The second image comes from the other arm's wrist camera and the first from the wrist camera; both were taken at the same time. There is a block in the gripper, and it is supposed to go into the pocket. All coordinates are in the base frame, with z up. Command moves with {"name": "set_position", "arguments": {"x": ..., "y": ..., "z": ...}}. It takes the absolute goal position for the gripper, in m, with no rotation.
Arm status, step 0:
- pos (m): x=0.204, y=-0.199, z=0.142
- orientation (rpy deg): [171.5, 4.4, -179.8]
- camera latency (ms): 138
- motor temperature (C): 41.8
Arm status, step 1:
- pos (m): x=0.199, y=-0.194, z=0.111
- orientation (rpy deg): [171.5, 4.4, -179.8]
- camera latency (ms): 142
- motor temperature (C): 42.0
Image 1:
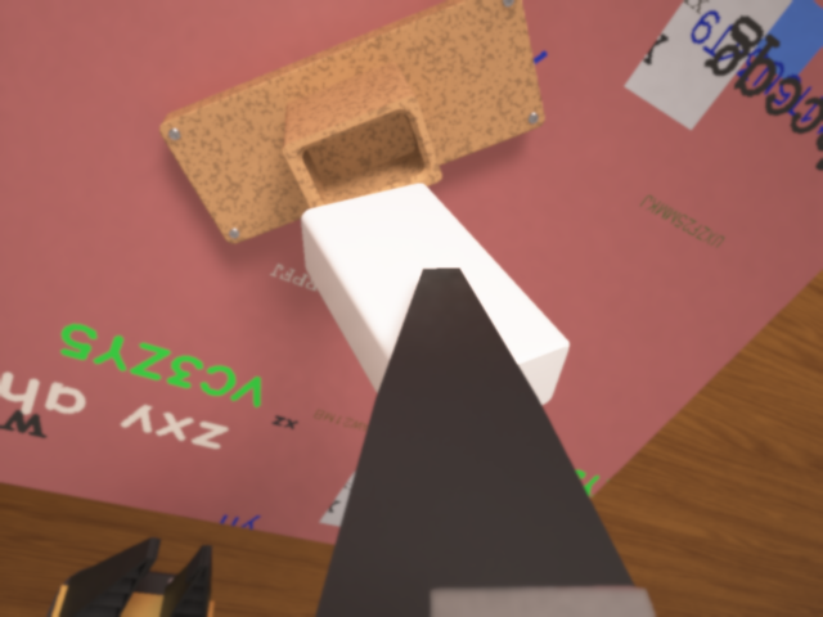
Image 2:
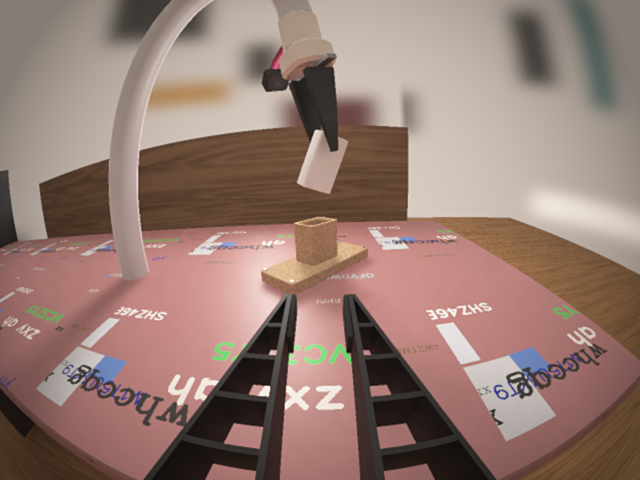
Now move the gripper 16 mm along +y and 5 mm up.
{"name": "set_position", "arguments": {"x": 0.199, "y": -0.178, "z": 0.116}}
